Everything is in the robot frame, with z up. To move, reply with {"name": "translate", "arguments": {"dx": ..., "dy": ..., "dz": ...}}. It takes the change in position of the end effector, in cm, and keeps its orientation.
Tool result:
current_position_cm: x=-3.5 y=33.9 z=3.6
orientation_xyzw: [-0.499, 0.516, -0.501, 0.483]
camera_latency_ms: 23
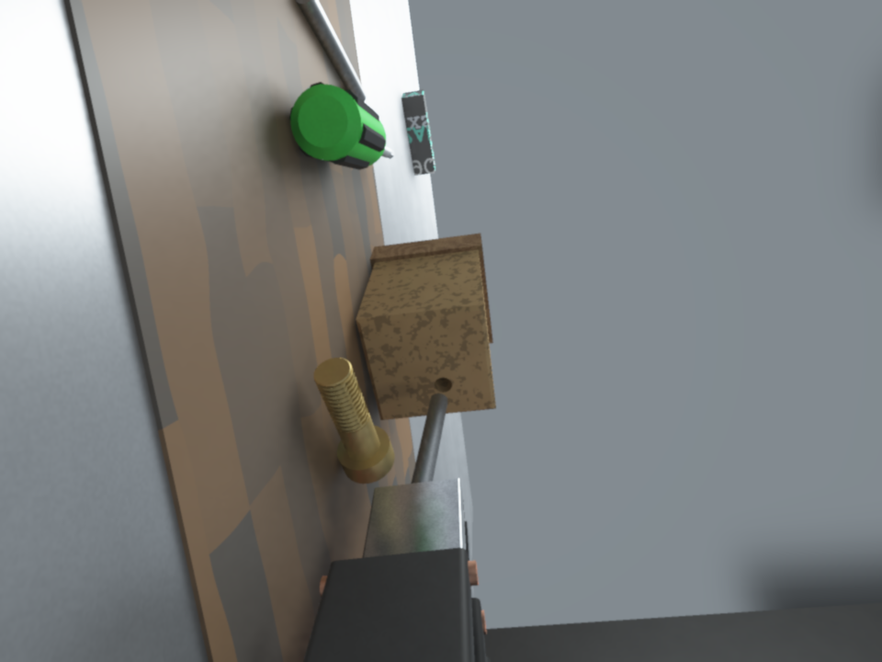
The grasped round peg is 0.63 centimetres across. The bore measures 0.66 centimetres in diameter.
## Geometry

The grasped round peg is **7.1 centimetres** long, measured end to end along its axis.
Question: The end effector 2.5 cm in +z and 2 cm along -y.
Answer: {"name": "translate", "arguments": {"dx": 0.0, "dy": -2.0, "dz": 2.5}}
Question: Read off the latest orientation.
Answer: [-0.499, 0.516, -0.501, 0.483]
